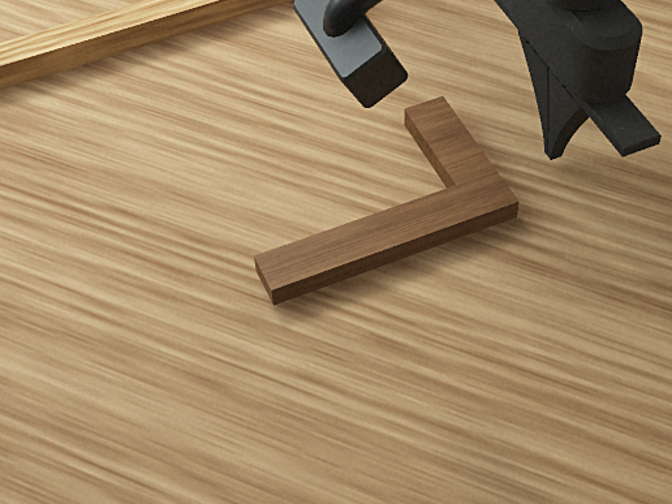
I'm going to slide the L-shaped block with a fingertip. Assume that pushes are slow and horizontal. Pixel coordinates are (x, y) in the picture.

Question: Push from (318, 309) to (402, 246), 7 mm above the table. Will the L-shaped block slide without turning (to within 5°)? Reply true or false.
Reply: true
